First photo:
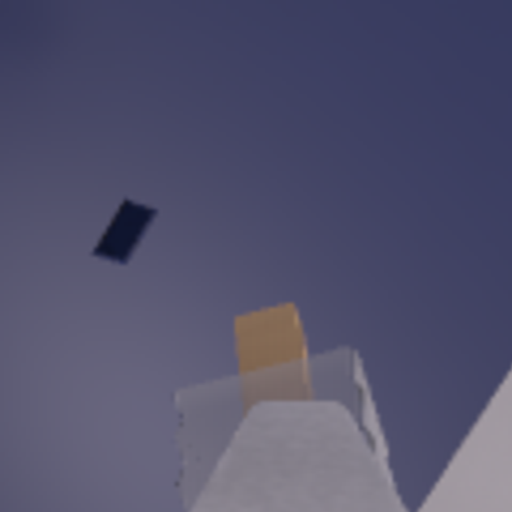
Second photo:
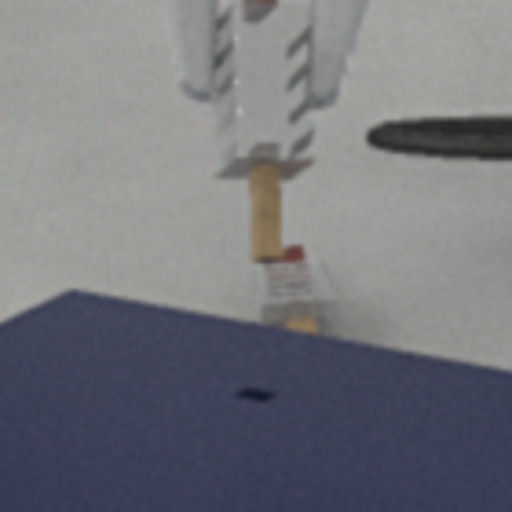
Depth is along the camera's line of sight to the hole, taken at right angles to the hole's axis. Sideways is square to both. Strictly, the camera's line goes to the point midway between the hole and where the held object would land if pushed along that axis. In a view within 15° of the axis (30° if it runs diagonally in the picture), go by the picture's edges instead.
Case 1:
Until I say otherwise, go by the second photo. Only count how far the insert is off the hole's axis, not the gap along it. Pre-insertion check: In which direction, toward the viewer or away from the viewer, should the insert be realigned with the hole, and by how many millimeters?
Away from the viewer, 2.0 mm
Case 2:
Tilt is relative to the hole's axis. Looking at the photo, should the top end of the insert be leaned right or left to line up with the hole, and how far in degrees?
Left, 2°
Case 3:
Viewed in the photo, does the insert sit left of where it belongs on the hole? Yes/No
No
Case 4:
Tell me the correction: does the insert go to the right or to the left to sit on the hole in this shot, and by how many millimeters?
To the left, 2.6 millimeters
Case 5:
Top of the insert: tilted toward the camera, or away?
Away
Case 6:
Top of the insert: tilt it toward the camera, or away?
Toward
